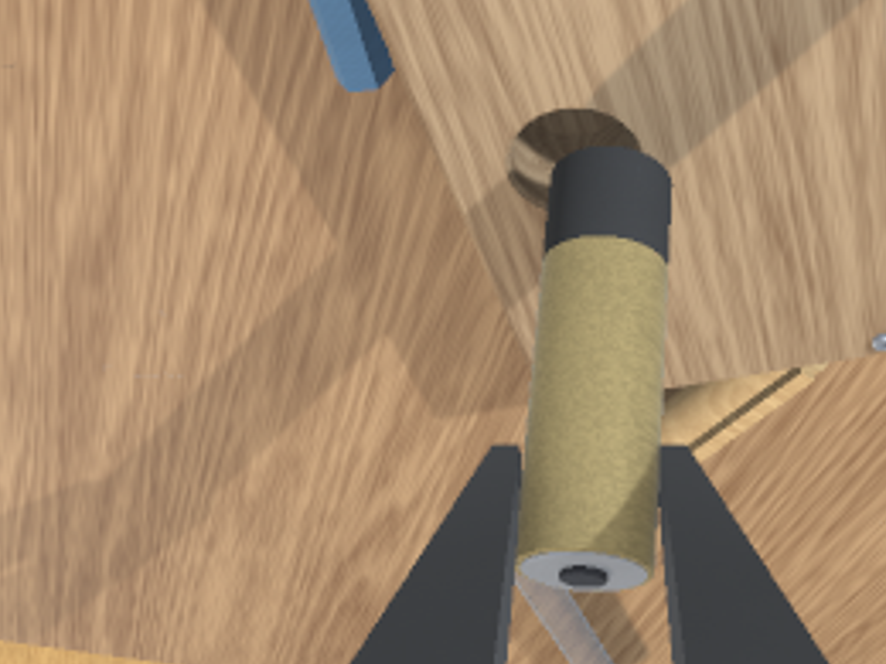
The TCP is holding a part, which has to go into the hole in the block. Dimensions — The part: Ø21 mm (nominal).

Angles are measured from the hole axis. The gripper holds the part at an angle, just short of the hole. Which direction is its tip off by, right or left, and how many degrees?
Right, 5 degrees
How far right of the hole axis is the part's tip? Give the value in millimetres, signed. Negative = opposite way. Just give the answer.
6.4
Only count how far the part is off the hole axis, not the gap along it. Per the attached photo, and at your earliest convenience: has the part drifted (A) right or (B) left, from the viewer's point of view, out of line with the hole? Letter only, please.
A
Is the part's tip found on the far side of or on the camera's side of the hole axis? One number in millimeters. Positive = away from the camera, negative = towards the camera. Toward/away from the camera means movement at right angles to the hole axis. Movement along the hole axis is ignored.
-1.2
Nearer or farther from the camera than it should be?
nearer
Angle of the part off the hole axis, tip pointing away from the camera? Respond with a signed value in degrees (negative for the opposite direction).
-14
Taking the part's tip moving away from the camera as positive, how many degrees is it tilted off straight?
-14°
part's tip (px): [611, 181]
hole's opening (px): [574, 163]
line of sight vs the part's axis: 55 degrees
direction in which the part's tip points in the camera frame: [0.07, -0.90, 0.42]
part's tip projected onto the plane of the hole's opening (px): [610, 157]
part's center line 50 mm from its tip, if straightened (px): [618, 409]
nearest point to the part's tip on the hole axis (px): [574, 187]
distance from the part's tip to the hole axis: 6.5 mm
